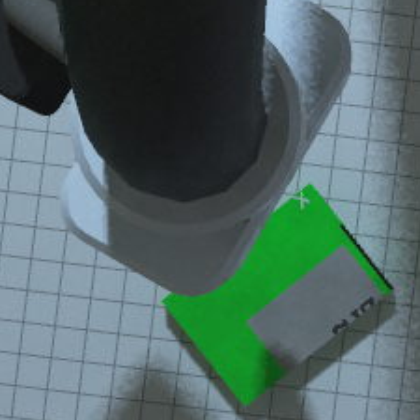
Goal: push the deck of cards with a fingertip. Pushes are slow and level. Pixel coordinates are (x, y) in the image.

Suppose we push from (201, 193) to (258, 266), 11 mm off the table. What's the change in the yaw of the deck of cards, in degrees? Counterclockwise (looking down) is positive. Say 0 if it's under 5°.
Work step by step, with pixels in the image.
In the image, it goes mostly down.
The center of mass is at (278, 293).
The push's line passes through the center of mass.
Pushing down, through the center of mass, slides it with almost no turn.
Answer: 0
